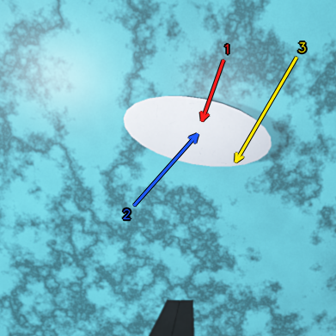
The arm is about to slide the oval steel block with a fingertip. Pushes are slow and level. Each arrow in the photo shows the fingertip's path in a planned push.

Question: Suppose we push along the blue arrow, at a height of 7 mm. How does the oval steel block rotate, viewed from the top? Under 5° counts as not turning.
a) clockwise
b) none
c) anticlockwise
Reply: b
